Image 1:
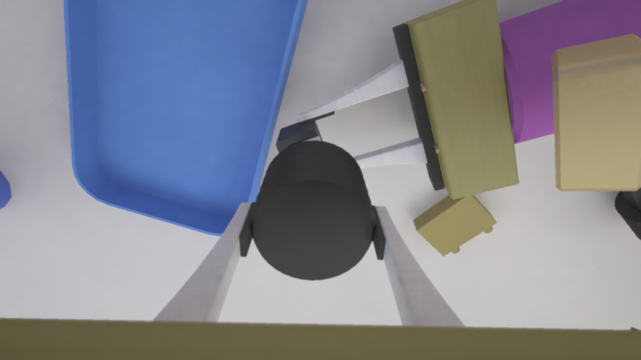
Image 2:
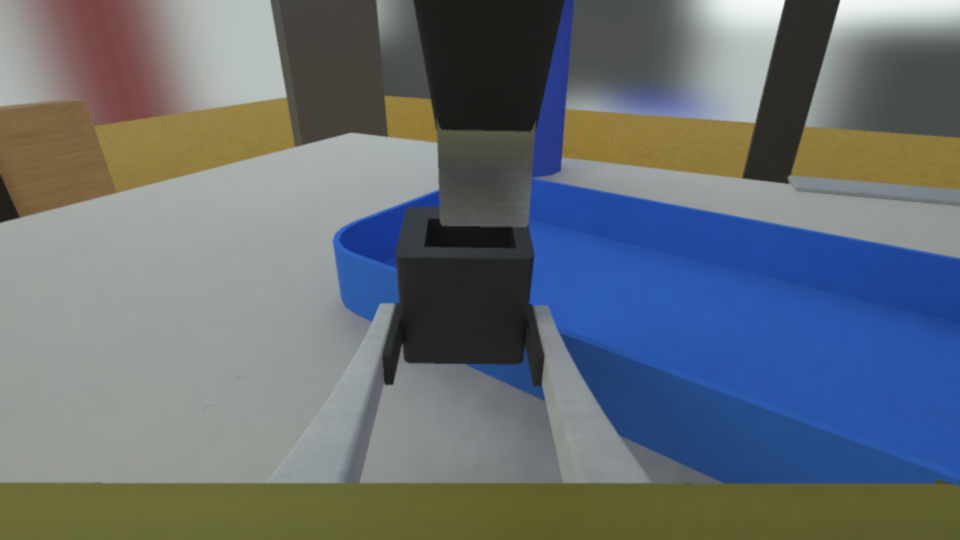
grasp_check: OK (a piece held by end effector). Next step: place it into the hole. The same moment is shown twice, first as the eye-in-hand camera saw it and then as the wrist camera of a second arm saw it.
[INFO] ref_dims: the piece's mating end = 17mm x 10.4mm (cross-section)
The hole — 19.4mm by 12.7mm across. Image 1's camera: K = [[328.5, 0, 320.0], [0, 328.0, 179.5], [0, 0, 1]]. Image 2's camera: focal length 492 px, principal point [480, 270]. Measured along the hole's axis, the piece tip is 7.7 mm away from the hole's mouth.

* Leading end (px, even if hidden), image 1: [315, 153]
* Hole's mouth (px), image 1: [305, 157]
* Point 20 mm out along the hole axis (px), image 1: [305, 170]
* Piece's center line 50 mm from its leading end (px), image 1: [313, 197]
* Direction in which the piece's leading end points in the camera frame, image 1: [-0.01, -0.42, 0.91]
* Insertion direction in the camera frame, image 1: [-0.04, -0.39, 0.92]
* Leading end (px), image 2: [484, 215]
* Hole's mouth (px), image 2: [470, 232]
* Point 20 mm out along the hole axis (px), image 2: [471, 144]
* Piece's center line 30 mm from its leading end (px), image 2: [487, 54]
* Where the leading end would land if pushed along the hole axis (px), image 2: [482, 248]
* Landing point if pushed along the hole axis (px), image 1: [314, 148]
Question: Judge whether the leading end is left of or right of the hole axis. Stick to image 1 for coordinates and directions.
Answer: Right
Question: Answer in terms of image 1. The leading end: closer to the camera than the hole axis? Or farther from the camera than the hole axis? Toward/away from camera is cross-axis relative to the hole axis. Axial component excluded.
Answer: Closer
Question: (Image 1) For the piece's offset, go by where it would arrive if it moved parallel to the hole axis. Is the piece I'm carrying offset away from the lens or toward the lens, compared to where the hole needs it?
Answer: It's offset toward the lens.
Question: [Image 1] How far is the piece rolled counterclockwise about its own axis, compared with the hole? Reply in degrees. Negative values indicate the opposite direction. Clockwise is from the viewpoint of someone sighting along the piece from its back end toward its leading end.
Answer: -1
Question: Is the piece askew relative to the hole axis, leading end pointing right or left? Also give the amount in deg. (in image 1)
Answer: Right, 2 deg
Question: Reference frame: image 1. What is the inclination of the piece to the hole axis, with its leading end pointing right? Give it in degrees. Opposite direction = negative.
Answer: 2
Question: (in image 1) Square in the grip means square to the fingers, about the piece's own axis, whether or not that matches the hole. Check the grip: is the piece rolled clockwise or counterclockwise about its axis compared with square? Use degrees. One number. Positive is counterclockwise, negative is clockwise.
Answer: 20
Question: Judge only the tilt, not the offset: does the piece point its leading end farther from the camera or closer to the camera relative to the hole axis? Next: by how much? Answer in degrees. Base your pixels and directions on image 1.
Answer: Closer, 1 deg
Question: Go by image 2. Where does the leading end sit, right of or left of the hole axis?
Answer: Right
